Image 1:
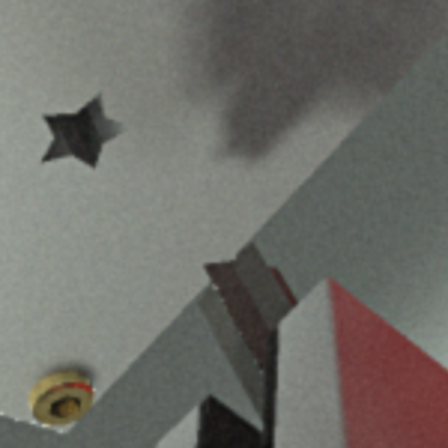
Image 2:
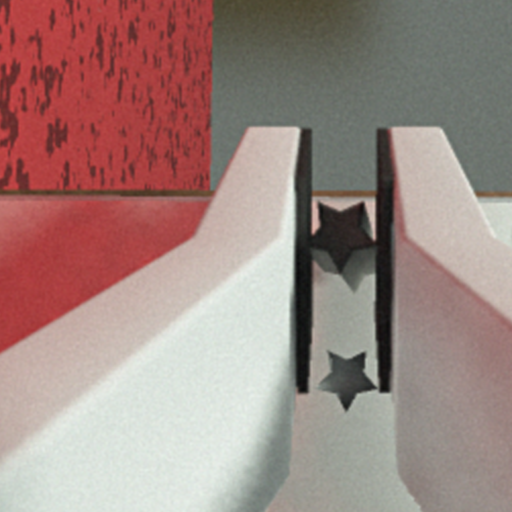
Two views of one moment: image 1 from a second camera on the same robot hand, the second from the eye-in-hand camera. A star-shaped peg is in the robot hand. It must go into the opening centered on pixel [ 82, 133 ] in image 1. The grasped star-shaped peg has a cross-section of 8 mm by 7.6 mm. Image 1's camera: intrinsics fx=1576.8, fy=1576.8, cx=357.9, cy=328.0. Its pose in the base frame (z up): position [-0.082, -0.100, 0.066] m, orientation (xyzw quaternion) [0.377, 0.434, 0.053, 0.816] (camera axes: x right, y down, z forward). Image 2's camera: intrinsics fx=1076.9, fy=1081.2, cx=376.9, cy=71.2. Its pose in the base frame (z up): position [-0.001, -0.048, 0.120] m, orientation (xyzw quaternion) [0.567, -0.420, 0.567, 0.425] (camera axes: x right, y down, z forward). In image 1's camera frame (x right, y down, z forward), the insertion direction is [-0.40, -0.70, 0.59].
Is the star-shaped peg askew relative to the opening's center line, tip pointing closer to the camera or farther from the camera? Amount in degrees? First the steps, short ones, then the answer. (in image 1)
Tip at (233, 273)
10 mm back along its center line: (277, 350)
If it were straight, that would be at (273, 353)
The difference has a component of 0.5 px closer to the camera
At about 7.01 px/mm, that's 0.5 / 7.01 = 0.1 mm
Its rear end leans asin(0.1 / 10) = 1° that way, so its tip points farther from the camera
Answer: Farther, 1°
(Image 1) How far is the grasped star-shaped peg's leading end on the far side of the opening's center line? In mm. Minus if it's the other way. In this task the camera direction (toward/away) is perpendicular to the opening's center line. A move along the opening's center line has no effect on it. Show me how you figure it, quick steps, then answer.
Tip at (233, 273), opening at (82, 133)
Gap along the axis ≈ 10.5 mm
Pushed straight in, it lands at (194, 197)
Its miss has a component of 105.3 px farther from the camera
Scale that way ≈ 7.96 px/mm
Offset = 105.3 / 7.96 = 13.2 mm
Answer: 13.2
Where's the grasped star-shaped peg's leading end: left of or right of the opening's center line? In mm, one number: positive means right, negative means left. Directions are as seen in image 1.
6.5
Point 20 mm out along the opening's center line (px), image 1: (156, 292)
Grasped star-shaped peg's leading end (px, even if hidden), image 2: (354, 261)
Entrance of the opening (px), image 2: (346, 378)
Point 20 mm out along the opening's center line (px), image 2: (343, 381)
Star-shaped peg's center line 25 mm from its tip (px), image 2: (343, 238)
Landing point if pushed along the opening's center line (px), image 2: (355, 268)
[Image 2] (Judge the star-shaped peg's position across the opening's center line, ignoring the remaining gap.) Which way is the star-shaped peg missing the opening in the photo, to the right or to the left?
It's missing it to the right.
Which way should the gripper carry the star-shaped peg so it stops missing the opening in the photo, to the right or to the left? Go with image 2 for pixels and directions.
It should carry it to the left.
